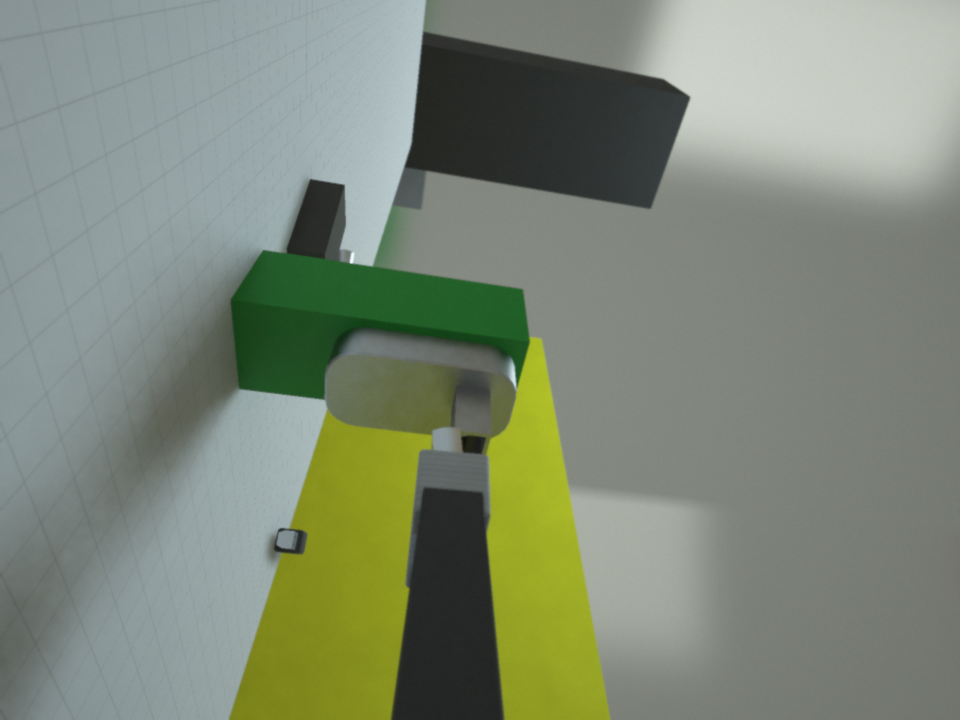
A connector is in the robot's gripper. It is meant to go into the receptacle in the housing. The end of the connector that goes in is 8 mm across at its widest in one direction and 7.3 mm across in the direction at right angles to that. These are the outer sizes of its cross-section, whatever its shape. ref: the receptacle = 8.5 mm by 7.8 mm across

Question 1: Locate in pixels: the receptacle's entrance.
(469, 446)
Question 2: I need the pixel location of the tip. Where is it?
(444, 437)
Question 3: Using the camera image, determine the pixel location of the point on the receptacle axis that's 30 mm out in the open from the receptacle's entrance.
(469, 536)
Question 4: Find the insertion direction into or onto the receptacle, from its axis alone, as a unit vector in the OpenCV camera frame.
[-0.01, -0.60, 0.80]
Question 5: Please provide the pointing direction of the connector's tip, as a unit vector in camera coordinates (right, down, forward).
[-0.10, -0.59, 0.80]
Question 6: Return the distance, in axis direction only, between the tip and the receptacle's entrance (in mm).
1 mm
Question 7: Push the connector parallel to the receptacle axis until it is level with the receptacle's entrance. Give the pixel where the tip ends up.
(445, 433)
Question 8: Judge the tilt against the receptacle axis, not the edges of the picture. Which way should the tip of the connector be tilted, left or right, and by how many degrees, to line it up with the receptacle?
Right, 5 degrees
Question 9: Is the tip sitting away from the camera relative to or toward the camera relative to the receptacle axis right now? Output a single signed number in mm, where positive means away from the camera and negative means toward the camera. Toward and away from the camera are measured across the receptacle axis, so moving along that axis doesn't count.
-4
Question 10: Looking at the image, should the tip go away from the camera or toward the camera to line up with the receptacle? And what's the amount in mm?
away, 4 mm
